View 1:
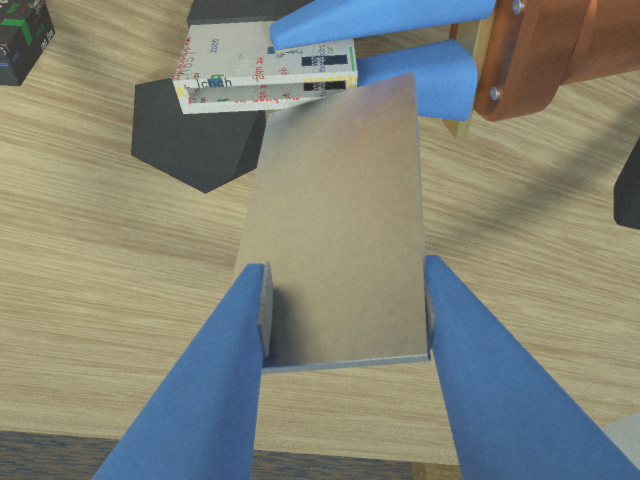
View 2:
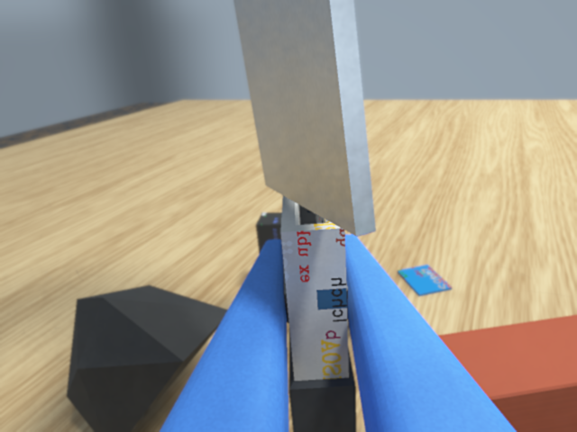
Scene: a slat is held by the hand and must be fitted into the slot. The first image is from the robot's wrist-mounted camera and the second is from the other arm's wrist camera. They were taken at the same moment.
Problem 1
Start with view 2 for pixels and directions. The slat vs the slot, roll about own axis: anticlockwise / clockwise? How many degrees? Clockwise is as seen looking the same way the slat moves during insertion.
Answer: Anticlockwise, 20°

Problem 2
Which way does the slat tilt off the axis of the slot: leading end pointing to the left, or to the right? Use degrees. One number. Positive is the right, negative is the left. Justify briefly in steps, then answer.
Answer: Leading end at [306, 203]
30 mm back along its center line: [285, 57]
If it were straight, that would be at [297, 55]
The difference has a component of 12.2 px to the left
At about 5.18 px/mm, that's 12.2 / 5.18 = 2.4 mm
Its tail end leans asin(2.4 / 30) = 5° that way, so its leading end points to the right
Answer: 5

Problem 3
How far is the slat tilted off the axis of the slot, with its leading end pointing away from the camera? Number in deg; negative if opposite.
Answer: -6

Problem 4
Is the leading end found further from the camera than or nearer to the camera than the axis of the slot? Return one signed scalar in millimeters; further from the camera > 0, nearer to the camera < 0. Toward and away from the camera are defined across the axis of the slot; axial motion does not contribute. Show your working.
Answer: View 2: leading end at [306, 203], slot at [307, 183]
View 1: leading end at [338, 97], slot at [267, 93]
Let g be the gap along the axis, d the offset away from view 2's camera, and s the offset to the right in view 2
s ≈ -0.4 mm
In view 2 it looks -4.4 mm out along the axis: 0.95 g + 0.31 d = -4.4
In view 1 it looks 24.5 mm across the axis (right is positive): -0.98 d - 0.2 s = 24.5
Solving: g = 3.5 mm, d = -24.9 mm
Answer: -24.9

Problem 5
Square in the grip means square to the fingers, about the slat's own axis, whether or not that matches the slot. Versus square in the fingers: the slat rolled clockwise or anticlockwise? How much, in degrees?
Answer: Anticlockwise, 20°

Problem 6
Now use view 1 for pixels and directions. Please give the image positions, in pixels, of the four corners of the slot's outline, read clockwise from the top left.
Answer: [186, 89], [346, 81], [346, 96], [190, 104]

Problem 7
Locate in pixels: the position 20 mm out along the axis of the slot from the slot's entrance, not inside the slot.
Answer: [264, 127]

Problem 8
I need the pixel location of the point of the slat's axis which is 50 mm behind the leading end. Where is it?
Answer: [328, 207]

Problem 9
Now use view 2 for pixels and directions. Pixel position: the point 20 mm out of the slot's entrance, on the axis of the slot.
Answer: [302, 108]

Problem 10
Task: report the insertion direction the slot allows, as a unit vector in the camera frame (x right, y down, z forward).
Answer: [0.07, 0.91, 0.40]

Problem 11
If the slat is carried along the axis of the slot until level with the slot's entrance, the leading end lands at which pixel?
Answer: [307, 218]

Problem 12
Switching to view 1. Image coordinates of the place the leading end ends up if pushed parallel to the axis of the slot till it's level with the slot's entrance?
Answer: [338, 91]

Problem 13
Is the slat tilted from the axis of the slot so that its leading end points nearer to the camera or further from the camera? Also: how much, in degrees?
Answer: Nearer, 5°
